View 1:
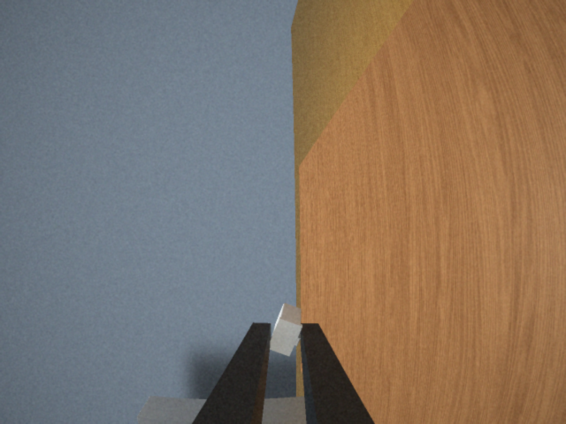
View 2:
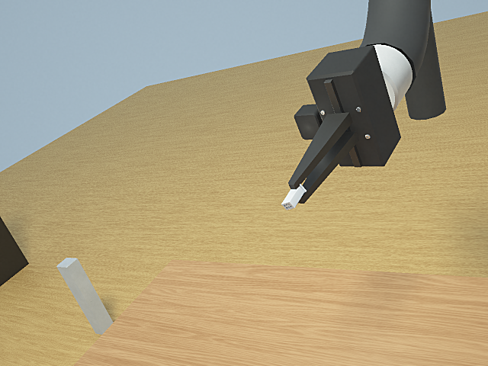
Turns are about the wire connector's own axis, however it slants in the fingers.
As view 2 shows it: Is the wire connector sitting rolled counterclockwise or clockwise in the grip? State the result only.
counterclockwise

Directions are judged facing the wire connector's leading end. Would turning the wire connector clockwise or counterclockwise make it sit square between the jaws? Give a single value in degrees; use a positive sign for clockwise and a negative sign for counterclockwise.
20

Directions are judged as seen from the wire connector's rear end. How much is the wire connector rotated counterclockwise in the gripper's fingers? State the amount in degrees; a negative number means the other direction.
-20

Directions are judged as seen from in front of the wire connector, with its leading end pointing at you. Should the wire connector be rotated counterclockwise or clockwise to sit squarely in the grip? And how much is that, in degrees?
20 degrees clockwise

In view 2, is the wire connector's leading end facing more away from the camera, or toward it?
toward
